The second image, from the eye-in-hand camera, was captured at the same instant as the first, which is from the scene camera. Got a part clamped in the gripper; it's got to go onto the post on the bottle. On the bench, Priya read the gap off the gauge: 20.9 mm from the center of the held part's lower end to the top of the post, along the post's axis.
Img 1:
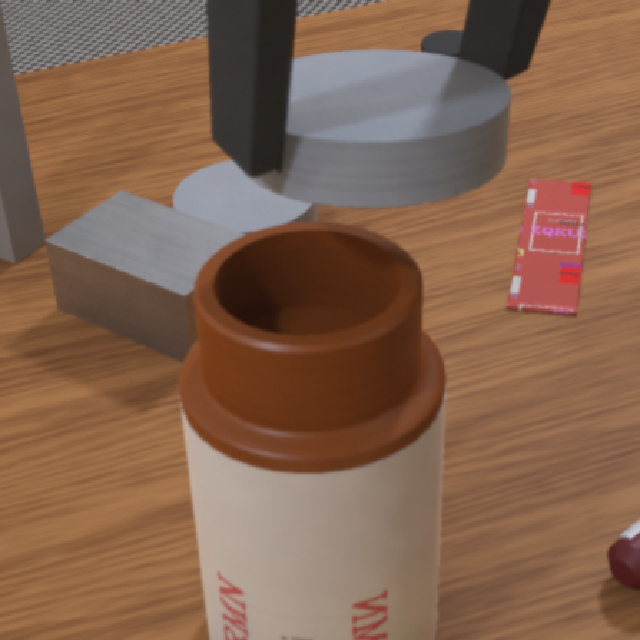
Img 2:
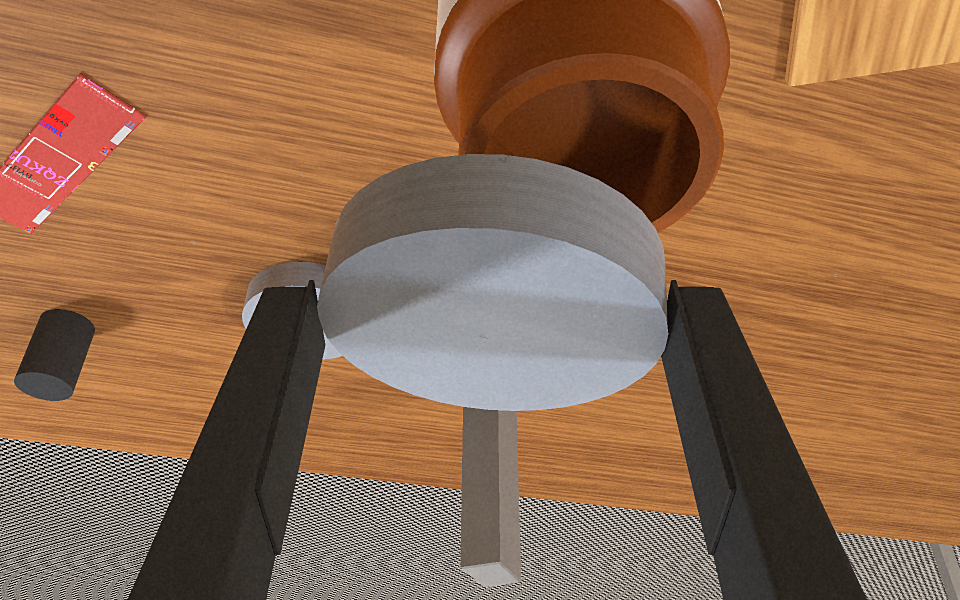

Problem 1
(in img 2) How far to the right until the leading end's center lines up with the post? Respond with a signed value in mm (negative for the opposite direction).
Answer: 15.4
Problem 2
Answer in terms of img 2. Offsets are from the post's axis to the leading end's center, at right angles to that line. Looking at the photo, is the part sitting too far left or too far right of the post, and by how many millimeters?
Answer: Too far left, 15.4 mm
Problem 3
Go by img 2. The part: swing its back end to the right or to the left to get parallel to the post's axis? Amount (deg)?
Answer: right, 5 degrees
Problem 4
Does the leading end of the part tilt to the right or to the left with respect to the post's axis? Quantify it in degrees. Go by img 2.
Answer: right, 5 degrees
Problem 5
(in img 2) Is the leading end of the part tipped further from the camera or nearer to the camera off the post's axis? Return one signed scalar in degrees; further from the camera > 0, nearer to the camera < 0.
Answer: -4
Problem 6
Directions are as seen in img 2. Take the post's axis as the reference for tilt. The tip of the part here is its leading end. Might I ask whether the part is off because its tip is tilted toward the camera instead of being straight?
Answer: Yes
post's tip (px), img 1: (307, 279)
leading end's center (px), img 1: (371, 154)
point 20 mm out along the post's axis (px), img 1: (303, 186)
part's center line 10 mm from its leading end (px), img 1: (371, 101)
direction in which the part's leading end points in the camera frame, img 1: [0.04, 0.85, 0.52]
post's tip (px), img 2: (589, 169)
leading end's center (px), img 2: (497, 267)
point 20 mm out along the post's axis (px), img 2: (600, 261)
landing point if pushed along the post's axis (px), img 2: (495, 170)
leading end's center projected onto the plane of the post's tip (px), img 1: (371, 250)
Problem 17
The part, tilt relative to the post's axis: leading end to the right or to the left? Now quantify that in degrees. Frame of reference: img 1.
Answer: left, 1 degree
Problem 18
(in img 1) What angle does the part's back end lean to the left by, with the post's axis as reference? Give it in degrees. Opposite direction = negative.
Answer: -1
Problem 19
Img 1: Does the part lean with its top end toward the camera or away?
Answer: away
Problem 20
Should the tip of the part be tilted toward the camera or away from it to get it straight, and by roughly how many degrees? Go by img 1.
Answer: Away from the camera, 7°
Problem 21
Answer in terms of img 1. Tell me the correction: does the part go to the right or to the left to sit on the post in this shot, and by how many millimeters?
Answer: To the left, 12.4 millimeters
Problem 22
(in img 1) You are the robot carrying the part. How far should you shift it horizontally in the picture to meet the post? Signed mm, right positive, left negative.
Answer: -12.4 mm
